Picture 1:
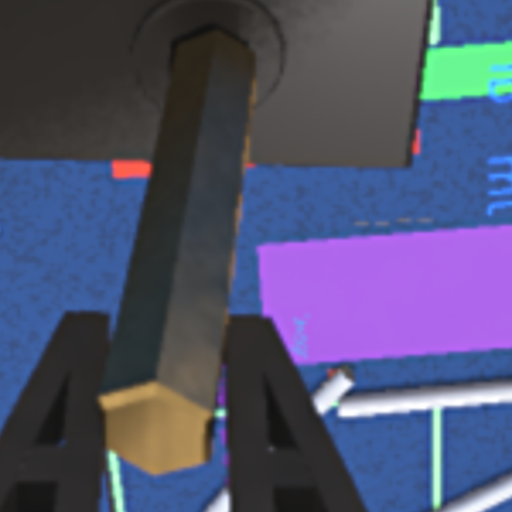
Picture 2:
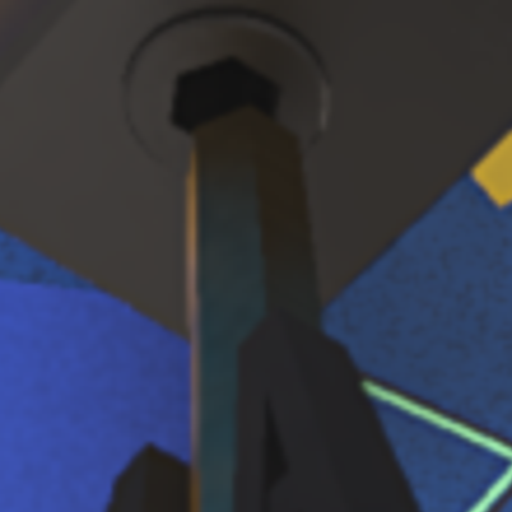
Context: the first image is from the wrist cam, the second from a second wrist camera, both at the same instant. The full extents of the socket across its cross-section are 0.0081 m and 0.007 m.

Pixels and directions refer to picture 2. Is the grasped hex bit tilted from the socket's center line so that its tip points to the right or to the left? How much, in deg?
3° left

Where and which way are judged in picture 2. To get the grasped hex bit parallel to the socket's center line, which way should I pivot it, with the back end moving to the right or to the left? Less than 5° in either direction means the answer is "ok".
ok

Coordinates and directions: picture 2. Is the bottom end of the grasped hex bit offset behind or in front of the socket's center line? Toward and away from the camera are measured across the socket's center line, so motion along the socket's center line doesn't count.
Behind

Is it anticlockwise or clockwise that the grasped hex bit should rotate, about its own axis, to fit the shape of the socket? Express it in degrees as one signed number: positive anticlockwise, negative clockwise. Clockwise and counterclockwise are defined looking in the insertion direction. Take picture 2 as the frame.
-2

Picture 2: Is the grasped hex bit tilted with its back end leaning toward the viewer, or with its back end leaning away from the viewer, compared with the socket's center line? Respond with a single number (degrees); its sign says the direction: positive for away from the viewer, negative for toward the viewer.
-9

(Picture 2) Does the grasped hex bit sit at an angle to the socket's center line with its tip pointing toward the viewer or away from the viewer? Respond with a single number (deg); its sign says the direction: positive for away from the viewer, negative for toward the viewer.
+9
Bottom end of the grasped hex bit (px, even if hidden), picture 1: (216, 63)
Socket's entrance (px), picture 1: (208, 61)
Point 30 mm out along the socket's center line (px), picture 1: (232, 342)
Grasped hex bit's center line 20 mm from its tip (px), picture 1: (186, 246)
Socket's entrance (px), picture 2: (225, 105)
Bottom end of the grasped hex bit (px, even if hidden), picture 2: (243, 155)
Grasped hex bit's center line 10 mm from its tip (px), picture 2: (249, 251)
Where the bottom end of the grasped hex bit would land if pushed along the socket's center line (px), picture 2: (244, 123)
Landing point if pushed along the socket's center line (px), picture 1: (214, 42)
